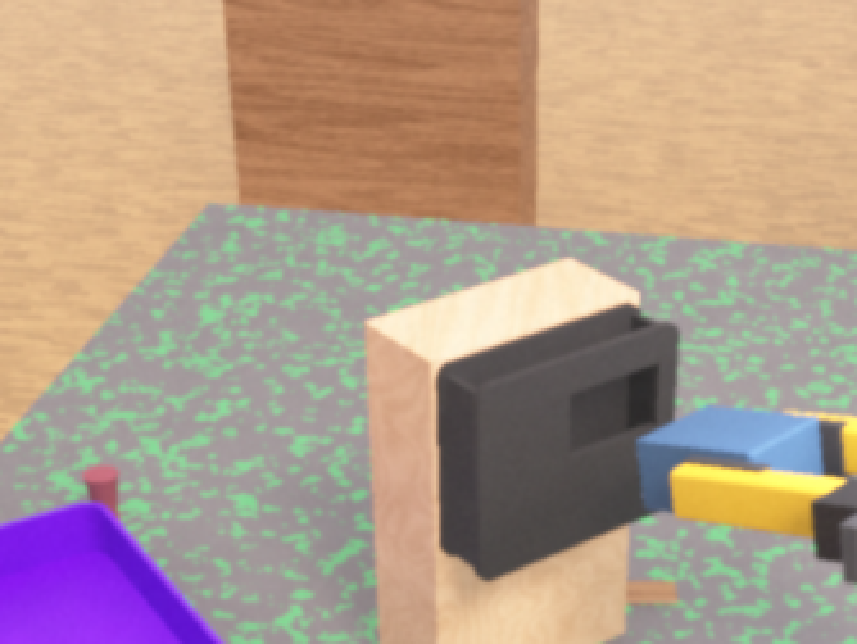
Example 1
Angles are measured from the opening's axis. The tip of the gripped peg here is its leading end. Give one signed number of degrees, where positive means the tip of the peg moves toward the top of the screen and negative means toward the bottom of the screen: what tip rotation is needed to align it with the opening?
18

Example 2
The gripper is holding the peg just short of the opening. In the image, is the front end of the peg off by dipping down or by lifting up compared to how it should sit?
down

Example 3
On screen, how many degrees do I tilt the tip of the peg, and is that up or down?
18°, up

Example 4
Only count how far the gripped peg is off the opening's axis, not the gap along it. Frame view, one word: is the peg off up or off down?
down
